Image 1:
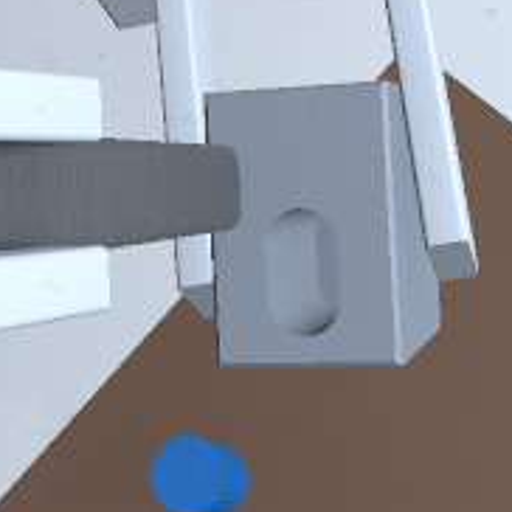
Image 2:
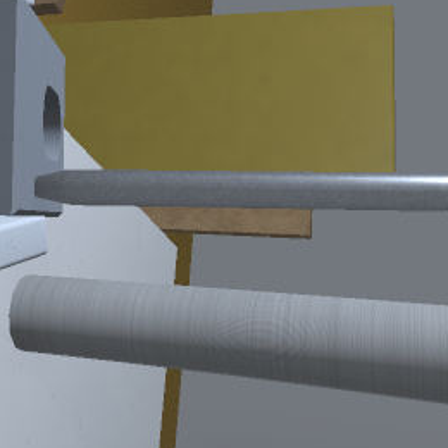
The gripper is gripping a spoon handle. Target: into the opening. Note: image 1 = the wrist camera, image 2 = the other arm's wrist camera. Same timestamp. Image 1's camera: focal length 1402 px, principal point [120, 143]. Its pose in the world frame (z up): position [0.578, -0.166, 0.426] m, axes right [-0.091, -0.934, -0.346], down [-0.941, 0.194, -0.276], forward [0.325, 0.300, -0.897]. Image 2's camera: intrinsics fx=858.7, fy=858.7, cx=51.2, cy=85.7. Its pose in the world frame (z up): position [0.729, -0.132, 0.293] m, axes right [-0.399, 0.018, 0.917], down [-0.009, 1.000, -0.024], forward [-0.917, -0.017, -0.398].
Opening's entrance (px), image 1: [302, 272]
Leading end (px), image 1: [231, 187]
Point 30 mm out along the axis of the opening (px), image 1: [248, 290]
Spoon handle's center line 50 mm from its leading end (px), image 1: [108, 193]
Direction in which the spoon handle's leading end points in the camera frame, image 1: [0.33, 0.02, 0.95]
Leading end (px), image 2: [38, 187]
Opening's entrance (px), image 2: [52, 124]
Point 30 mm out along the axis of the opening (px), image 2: [275, 125]
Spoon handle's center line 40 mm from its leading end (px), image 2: [377, 192]
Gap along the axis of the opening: 0.2 mm
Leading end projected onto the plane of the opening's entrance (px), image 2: [37, 187]
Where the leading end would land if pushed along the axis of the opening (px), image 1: [231, 187]

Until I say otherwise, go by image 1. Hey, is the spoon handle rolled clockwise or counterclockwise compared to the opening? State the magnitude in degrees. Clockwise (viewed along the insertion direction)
0.0°

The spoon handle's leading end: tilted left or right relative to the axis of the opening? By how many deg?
0.0°

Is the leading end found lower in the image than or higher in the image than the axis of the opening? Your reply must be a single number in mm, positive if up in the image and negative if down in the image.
11.3

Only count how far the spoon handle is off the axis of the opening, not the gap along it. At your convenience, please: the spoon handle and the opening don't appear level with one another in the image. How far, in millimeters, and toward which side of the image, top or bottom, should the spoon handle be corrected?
Toward the bottom, 11.3 mm

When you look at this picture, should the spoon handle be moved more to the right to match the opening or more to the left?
right
